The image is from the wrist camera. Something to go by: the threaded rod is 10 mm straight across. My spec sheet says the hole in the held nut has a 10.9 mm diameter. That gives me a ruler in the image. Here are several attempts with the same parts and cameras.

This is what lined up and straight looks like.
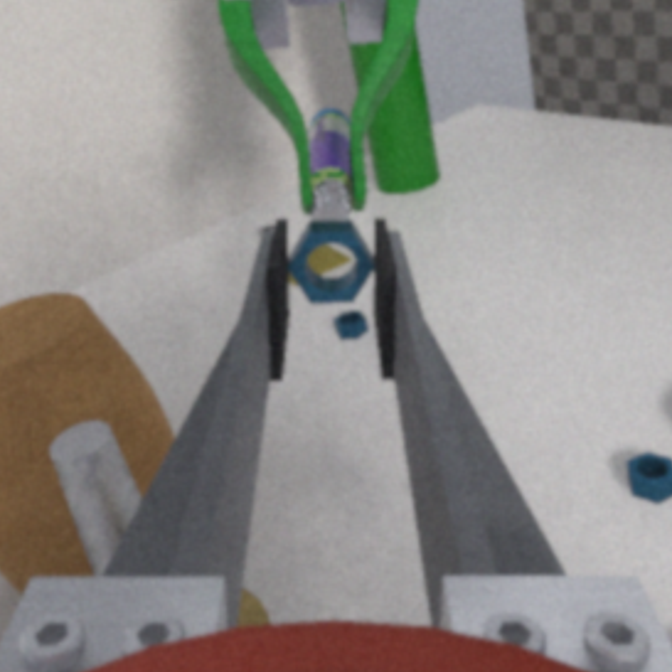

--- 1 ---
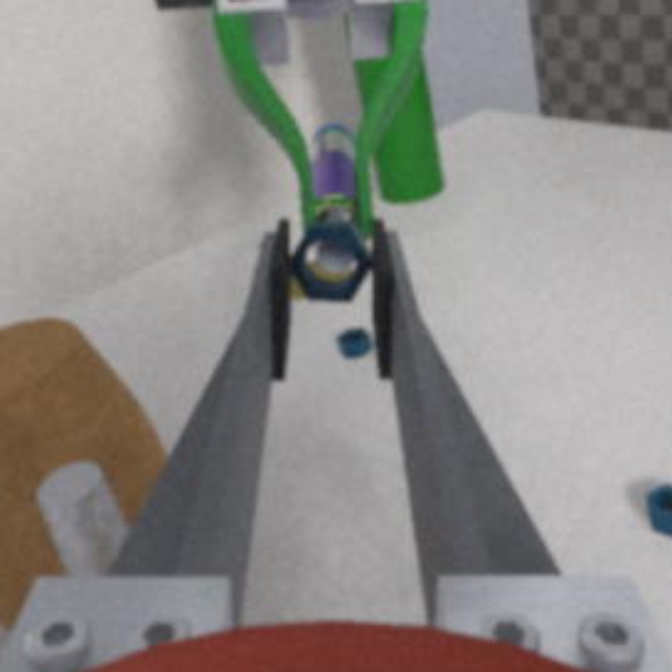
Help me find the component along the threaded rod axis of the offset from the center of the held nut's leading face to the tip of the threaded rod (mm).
7

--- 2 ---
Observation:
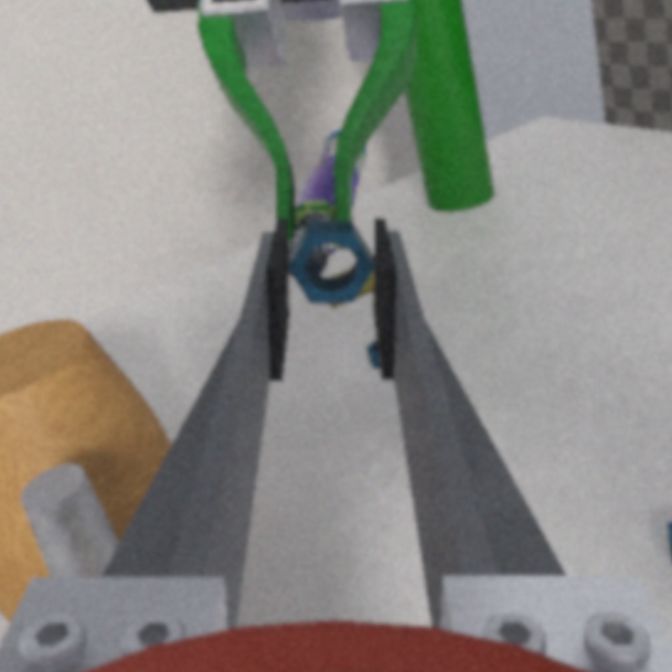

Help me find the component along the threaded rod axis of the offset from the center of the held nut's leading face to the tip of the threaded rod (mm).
1

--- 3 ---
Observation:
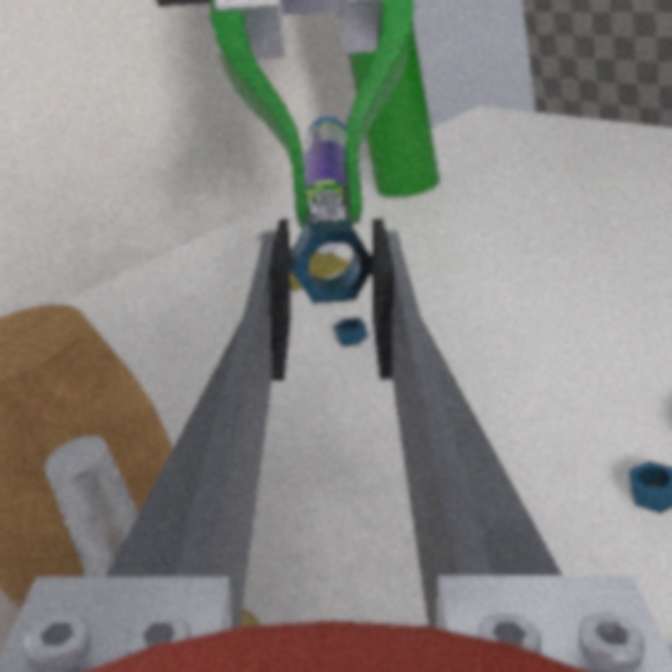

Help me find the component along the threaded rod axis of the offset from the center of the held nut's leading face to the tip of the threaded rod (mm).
20

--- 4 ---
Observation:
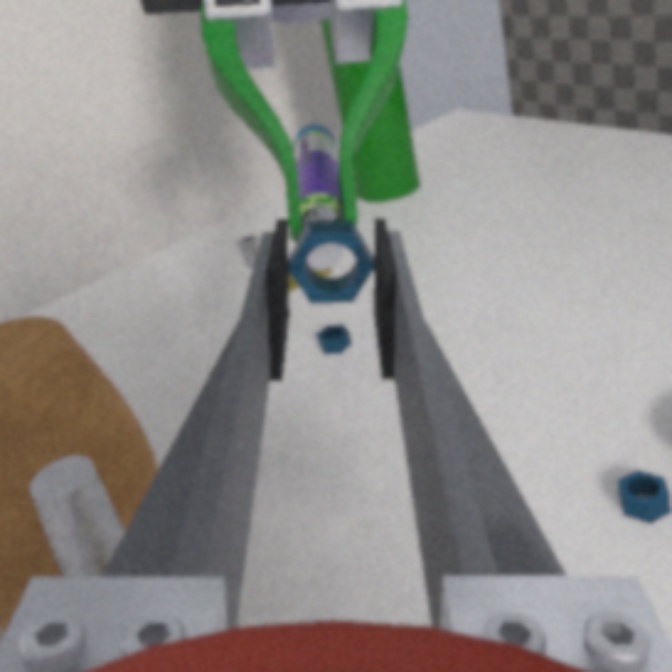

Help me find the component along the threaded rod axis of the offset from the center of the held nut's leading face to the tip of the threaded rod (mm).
15
